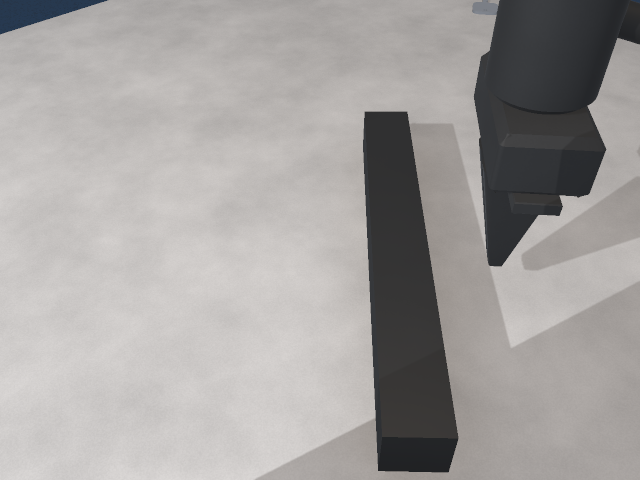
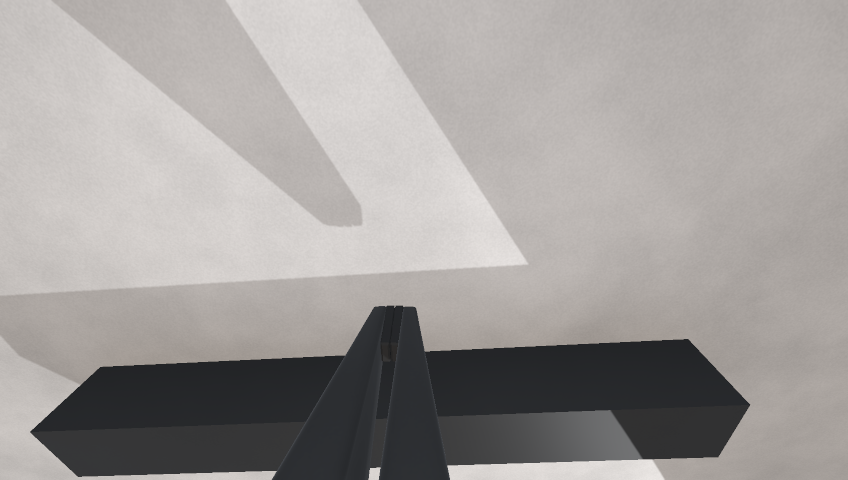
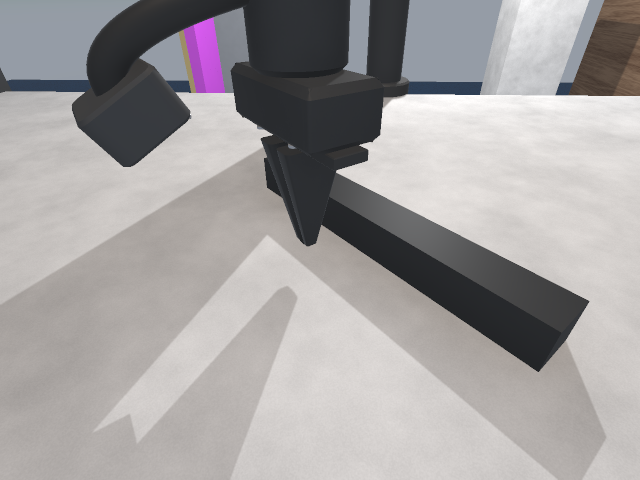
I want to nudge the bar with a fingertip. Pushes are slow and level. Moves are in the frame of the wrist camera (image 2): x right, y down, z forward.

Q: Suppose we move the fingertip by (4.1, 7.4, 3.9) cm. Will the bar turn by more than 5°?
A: Yes.
